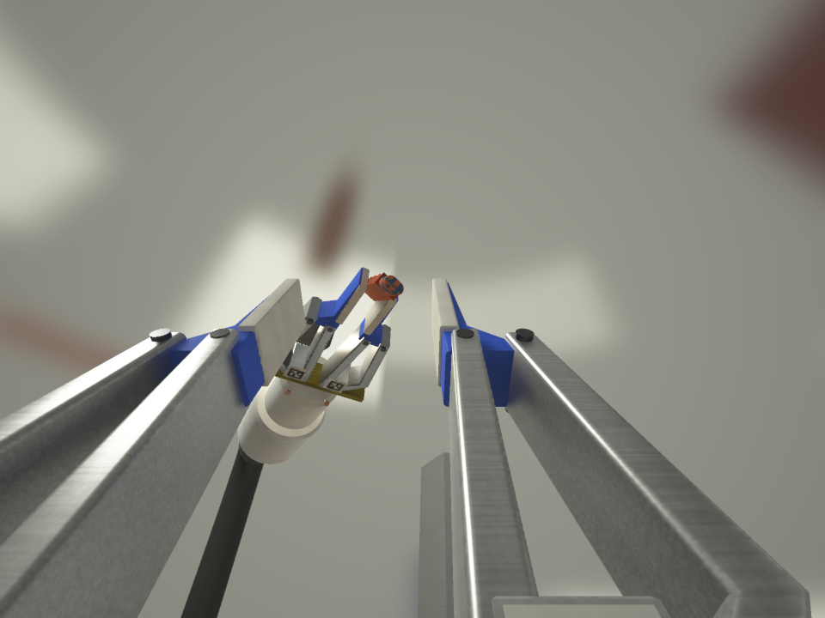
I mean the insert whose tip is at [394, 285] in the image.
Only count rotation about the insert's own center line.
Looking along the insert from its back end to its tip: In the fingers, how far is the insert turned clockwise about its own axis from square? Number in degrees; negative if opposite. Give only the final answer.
-20
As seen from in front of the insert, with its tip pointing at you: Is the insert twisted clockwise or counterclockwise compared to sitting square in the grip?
clockwise
